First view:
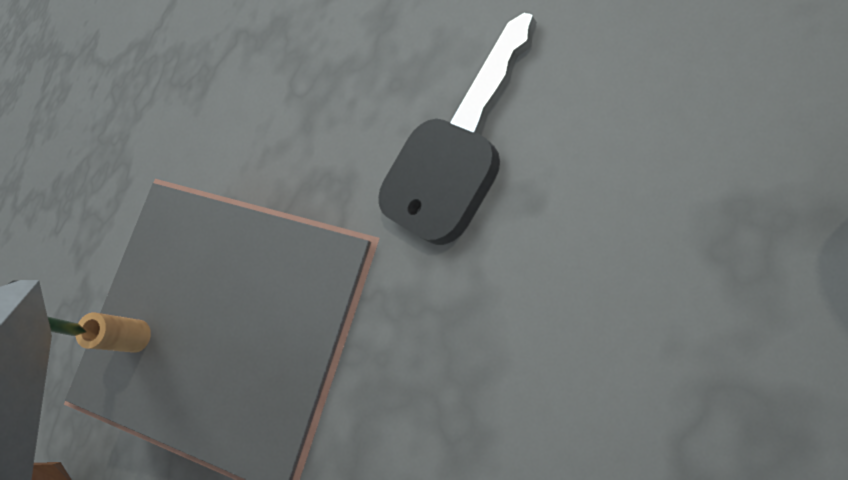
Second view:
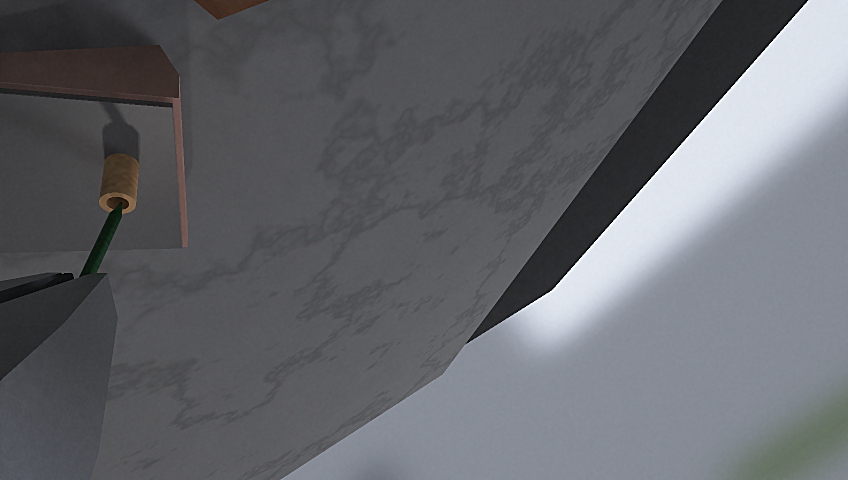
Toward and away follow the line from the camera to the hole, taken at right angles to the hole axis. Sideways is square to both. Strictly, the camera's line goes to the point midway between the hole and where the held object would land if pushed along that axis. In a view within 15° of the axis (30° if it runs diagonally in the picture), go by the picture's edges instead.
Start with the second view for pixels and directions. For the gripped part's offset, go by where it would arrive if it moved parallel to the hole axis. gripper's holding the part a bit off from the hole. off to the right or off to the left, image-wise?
to the right
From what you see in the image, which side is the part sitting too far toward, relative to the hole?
The right
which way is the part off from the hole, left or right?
right
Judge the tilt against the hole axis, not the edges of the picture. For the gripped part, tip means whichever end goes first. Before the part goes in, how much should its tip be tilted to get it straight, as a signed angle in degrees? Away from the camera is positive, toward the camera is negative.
+8°
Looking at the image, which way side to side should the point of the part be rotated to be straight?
Left
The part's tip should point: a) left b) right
a
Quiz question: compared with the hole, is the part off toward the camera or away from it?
Toward it
